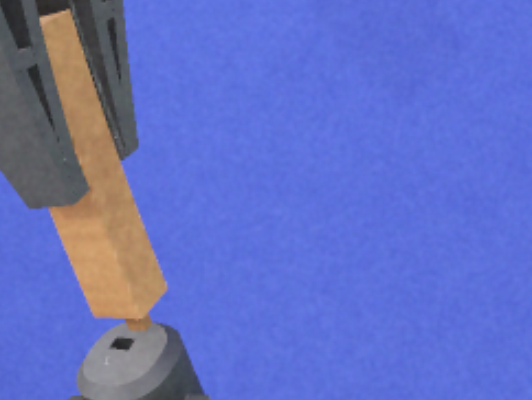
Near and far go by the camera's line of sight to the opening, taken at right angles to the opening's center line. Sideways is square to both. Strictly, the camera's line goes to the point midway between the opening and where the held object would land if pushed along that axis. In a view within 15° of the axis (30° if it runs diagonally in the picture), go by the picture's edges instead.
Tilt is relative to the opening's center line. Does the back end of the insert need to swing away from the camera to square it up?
No
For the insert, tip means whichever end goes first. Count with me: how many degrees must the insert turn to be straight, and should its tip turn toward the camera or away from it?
7 degrees, away from the camera.
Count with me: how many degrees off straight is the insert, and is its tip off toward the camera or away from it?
7 degrees, toward the camera.
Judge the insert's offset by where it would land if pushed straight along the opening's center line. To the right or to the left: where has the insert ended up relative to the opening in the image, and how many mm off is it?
To the right, 4.0 mm
